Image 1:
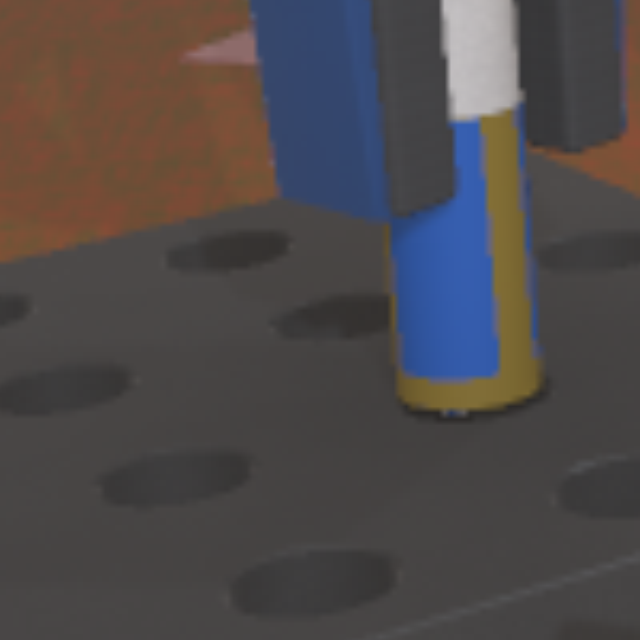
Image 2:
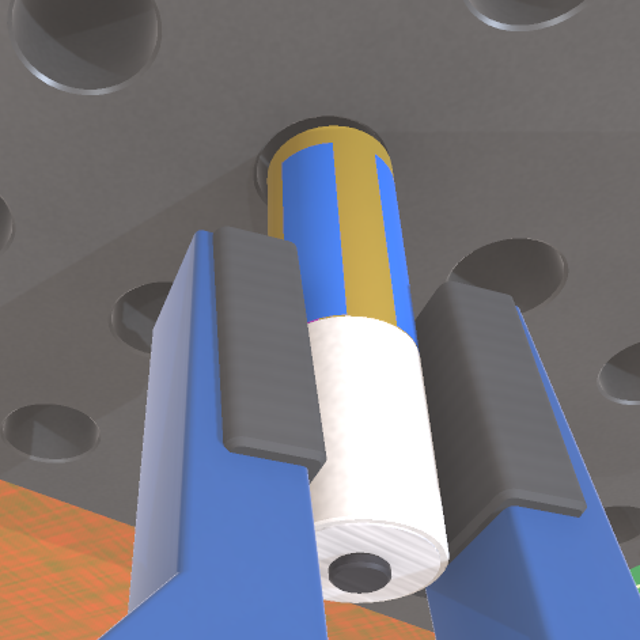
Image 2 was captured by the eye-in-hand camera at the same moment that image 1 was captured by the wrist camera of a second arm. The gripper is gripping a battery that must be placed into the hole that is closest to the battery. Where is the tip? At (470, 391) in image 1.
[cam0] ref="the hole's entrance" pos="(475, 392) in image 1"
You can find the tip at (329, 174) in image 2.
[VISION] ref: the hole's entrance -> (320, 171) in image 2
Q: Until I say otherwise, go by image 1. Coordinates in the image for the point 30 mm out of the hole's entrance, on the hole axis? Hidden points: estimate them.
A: (442, 100)
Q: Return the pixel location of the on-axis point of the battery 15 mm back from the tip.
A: (458, 244)
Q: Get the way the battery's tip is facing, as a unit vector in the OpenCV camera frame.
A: [0.06, 0.96, 0.27]
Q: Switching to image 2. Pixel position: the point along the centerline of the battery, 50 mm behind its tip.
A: (359, 566)
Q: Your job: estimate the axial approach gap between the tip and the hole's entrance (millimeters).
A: 0 mm
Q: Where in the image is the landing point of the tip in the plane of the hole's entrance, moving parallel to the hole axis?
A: (328, 171)
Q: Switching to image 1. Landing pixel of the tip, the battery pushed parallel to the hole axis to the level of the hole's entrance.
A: (470, 395)
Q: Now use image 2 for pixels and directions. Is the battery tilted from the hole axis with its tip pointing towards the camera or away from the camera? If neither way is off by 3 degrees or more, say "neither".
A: neither
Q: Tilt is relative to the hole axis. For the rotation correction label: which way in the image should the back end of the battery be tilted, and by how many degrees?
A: Right, 3°
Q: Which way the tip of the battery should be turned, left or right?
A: It should be turned to the left.
